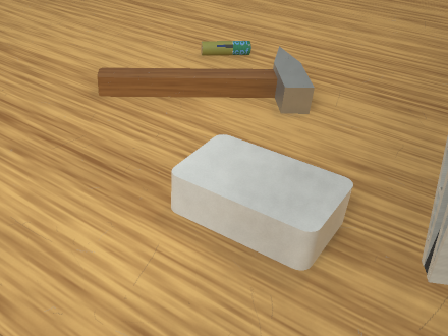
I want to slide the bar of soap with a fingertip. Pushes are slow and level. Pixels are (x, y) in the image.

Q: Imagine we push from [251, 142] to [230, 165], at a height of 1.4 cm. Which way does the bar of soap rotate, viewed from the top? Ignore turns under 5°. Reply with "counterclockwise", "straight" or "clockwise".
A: counterclockwise
